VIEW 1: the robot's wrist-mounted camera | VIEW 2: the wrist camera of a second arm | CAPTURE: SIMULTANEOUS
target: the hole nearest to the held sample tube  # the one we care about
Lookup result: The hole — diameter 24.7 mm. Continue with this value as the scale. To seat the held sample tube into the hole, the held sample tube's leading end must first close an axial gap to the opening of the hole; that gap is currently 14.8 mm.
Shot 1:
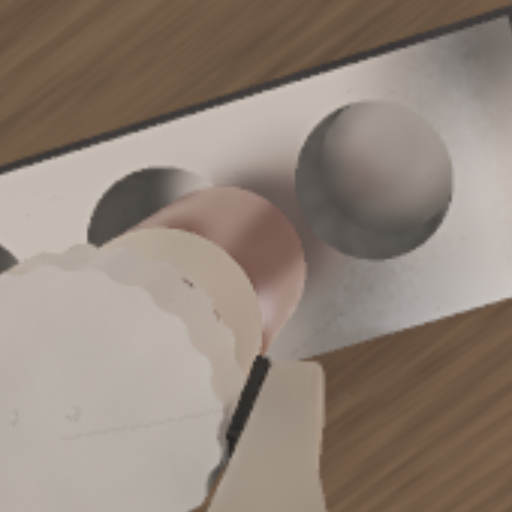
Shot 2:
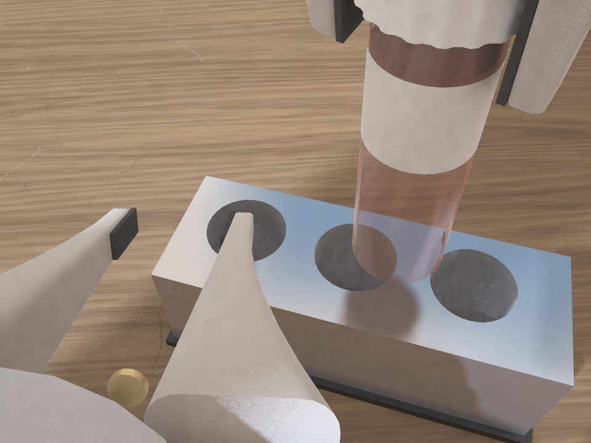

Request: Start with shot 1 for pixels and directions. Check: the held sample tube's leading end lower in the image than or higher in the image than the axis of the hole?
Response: Lower
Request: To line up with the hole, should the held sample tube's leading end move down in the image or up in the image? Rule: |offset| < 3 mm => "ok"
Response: ok
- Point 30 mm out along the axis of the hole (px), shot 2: (365, 187)
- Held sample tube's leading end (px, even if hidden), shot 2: (396, 246)
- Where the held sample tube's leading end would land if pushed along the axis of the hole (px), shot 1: (241, 253)
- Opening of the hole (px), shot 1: (165, 245)
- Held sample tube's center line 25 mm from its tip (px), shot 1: (192, 299)
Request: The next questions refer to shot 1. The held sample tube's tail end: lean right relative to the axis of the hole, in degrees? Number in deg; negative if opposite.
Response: -1.0
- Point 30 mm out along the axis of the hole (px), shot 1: (121, 272)
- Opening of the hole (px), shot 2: (355, 255)
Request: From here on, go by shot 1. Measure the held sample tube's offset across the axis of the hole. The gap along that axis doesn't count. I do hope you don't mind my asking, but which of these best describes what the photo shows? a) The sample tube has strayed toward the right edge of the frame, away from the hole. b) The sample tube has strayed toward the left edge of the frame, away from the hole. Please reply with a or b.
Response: a
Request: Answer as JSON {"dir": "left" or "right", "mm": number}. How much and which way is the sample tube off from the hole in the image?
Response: {"dir": "right", "mm": 12}
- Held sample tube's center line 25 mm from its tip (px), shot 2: (408, 185)
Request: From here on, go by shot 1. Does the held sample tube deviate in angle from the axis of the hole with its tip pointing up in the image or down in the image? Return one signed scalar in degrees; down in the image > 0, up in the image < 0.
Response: -2.2
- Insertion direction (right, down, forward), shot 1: [0.03, -0.21, 0.98]
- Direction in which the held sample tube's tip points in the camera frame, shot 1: [0.04, -0.25, 0.97]
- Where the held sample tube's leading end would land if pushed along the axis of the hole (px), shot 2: (389, 277)
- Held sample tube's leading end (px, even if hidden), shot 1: (225, 266)
